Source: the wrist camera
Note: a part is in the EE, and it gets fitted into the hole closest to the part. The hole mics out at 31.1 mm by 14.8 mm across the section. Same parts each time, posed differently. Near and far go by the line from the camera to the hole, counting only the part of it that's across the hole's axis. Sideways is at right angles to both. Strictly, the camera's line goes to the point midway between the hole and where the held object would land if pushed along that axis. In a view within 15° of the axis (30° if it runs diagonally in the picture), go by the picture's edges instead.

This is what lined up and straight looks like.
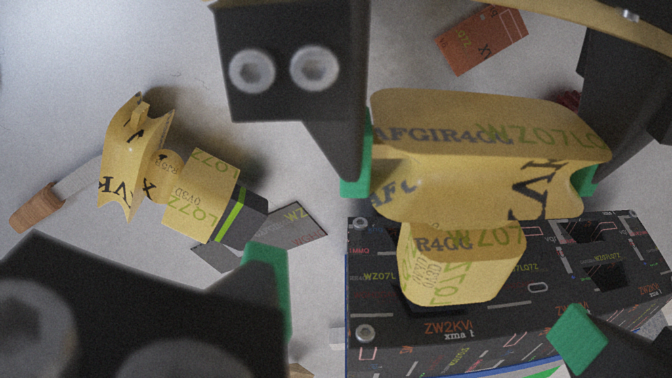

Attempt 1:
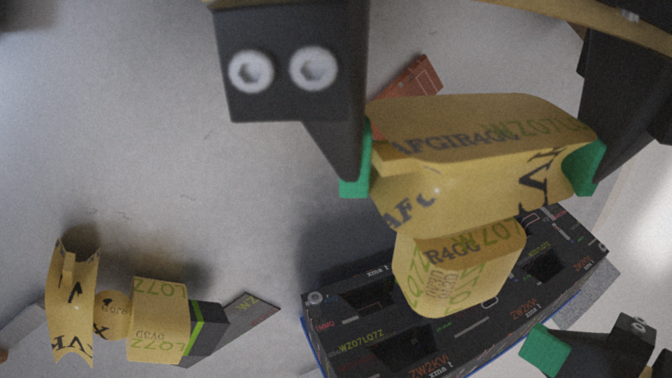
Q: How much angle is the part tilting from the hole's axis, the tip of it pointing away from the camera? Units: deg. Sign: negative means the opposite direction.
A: -2.2
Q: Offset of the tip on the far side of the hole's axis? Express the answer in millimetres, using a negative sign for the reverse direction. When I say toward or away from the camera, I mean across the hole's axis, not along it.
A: +7.3
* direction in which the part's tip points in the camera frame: [0.01, 0.80, 0.60]
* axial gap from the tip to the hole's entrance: 26.7 mm

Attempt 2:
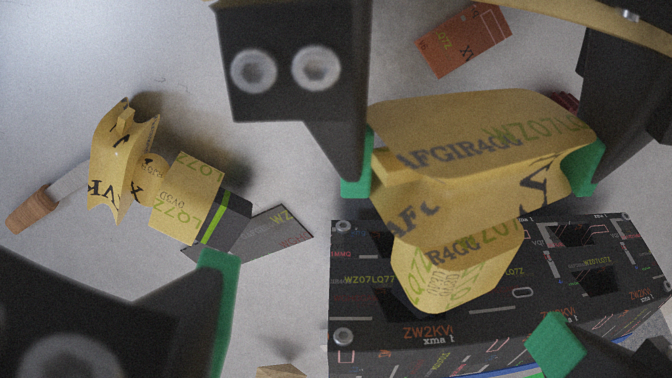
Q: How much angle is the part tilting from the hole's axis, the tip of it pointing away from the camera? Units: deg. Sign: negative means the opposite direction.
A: 0.0
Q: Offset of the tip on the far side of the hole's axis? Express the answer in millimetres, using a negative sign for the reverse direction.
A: +3.7
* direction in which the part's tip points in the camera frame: [0.01, 0.76, 0.65]
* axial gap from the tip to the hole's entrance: 3.1 mm

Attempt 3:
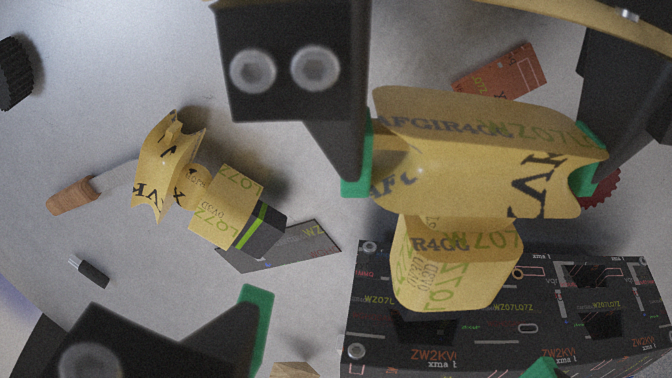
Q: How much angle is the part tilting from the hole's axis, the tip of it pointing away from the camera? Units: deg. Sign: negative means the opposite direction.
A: -5.4
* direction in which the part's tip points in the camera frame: [-0.05, 0.80, 0.60]
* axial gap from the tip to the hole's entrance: 17.1 mm

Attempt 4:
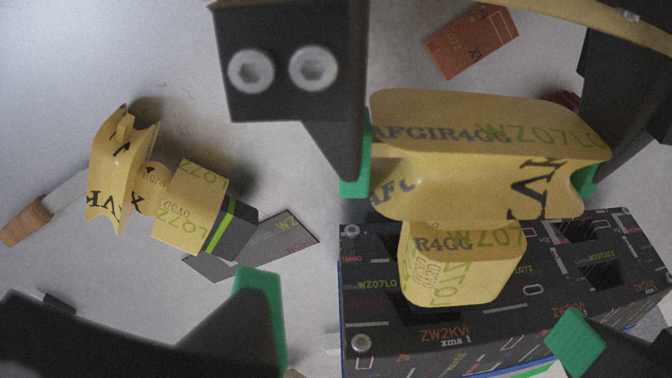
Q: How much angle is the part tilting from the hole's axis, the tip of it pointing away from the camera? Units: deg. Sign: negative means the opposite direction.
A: -0.4
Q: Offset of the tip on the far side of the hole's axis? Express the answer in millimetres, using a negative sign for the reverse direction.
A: +2.3
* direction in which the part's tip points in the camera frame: [0.02, 0.77, 0.64]
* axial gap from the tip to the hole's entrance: 2.8 mm

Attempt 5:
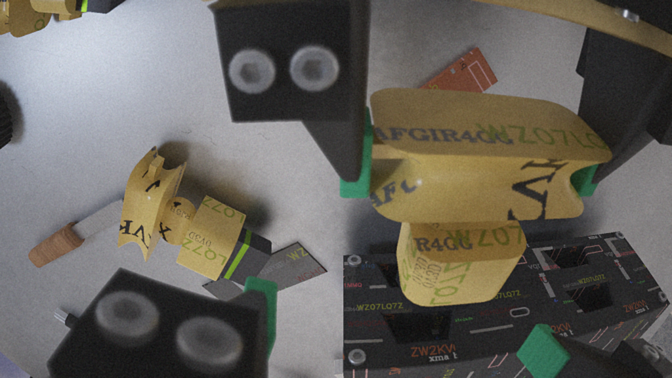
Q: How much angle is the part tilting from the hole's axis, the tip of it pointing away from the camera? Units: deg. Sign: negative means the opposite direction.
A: +5.0
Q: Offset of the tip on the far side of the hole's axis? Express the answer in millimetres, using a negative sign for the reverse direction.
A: +1.2
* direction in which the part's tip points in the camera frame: [0.01, 0.76, 0.65]
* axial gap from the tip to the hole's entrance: 20.3 mm
